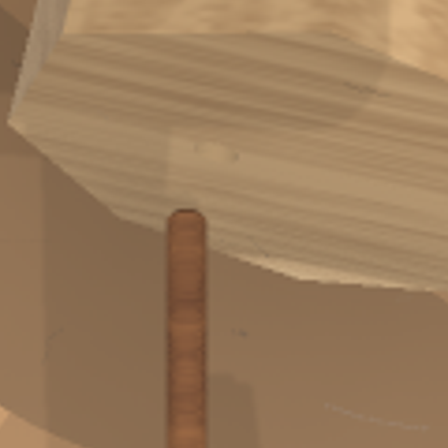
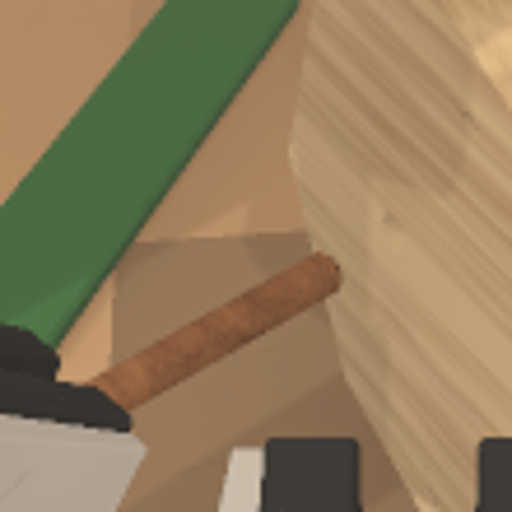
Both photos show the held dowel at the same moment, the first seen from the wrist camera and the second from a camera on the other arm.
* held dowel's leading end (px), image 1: (186,213)
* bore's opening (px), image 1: (215,152)
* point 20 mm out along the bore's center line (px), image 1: (173,330)
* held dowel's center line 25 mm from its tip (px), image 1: (186,438)
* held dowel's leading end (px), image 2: (331,269)
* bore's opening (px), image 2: (394,235)
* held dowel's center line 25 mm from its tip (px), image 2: (131,383)
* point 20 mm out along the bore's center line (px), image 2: (212,301)
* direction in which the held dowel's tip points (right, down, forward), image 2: [0.73, -0.50, 0.46]
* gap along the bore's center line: 6.3 mm
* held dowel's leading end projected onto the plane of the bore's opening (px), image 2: (386,249)
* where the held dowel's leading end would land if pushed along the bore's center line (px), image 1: (199,159)
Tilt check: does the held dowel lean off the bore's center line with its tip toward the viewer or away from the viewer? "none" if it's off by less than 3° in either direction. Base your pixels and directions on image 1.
none
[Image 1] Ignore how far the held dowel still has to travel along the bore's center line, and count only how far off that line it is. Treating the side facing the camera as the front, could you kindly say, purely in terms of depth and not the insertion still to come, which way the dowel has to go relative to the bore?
Toward the front
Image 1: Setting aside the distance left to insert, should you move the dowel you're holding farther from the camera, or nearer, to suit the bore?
Nearer
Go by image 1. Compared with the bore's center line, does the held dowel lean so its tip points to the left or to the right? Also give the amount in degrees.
left, 13.0°
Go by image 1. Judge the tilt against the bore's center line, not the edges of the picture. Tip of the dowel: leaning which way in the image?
Left
